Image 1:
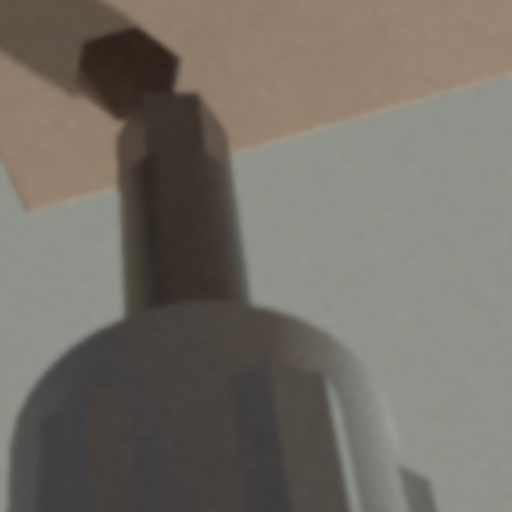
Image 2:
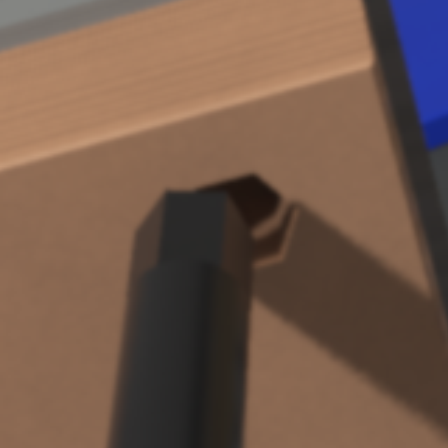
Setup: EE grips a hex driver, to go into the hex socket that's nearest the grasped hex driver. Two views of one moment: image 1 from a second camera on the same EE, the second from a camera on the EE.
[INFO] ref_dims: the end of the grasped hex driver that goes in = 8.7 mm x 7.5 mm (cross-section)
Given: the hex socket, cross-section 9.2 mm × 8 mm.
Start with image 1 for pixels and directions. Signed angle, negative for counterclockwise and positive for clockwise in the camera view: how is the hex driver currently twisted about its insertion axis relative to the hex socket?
18°
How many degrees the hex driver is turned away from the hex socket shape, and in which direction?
18° clockwise
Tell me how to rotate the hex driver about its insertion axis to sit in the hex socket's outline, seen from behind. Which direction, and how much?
Counterclockwise, 18 degrees
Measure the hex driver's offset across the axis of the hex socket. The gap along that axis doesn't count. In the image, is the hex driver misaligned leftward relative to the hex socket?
No
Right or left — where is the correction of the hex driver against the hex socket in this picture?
Left
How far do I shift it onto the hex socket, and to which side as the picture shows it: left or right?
3.7 mm to the left
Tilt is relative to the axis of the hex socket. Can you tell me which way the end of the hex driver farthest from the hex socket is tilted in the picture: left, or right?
Right
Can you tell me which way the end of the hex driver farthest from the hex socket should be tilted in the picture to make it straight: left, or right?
Left
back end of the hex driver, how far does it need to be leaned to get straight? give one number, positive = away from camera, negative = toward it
+3°
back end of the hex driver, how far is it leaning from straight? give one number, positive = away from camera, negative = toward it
-3°
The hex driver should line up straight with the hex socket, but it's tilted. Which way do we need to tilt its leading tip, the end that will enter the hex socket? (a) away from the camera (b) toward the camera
b
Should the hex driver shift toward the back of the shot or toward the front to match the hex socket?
Toward the front
